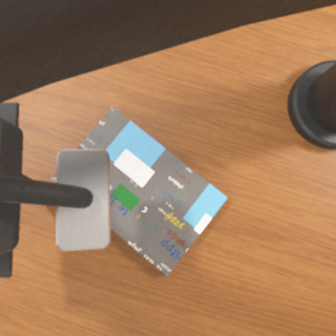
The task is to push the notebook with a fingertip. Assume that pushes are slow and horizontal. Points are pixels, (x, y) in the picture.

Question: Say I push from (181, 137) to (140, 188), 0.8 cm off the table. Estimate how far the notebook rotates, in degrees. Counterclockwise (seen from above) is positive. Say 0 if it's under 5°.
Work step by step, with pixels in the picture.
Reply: In the picture, it goes mostly down.
The center of mass is at (139, 188).
The push's line passes through the center of mass.
Pushing down, through the center of mass, slides it with almost no turn.
Answer: 0
